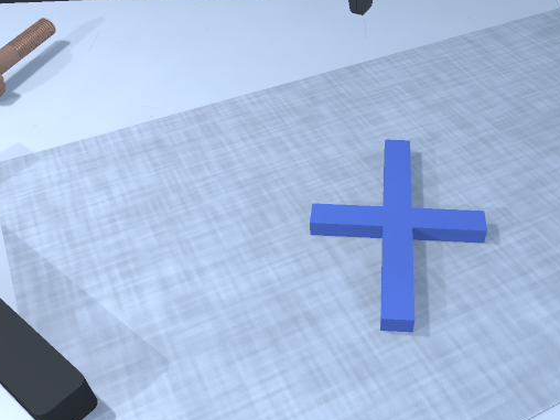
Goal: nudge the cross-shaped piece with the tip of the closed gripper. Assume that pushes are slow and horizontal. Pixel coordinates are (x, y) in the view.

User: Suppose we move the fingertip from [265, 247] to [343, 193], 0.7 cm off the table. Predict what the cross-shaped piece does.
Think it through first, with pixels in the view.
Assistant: In the view, it goes mostly right.
The center of mass is at [397, 222].
The push's line passes above the center of mass.
Pushing right, above the center of mass, turns it clockwise.
Answer: It slides, and turns clockwise by about 20° (seen from above).
